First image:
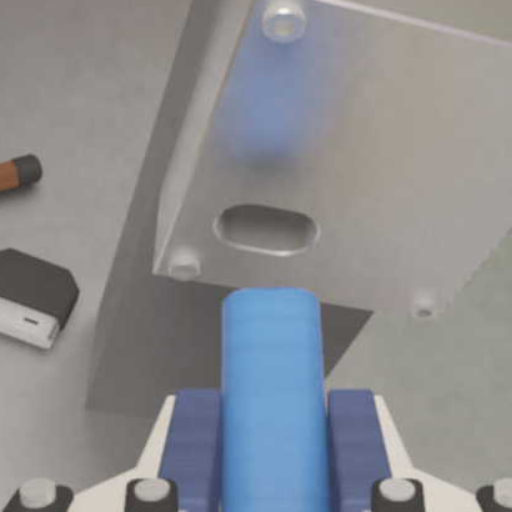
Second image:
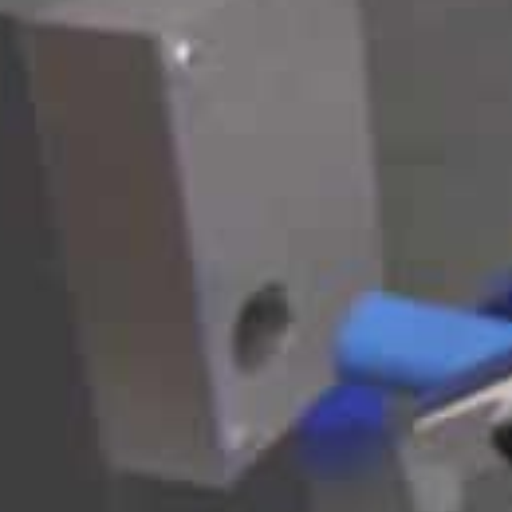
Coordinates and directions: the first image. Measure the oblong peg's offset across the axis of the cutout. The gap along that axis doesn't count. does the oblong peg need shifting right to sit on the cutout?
no
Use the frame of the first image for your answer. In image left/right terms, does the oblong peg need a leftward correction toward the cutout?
Yes
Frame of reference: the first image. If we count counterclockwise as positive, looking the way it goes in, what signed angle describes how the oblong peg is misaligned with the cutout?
17°
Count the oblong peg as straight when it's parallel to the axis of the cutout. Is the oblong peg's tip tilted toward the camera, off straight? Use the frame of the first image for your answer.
Yes.
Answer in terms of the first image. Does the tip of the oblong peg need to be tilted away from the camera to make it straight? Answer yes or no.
yes
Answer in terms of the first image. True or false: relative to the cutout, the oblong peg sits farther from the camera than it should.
False
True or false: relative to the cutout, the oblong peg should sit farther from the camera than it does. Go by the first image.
True
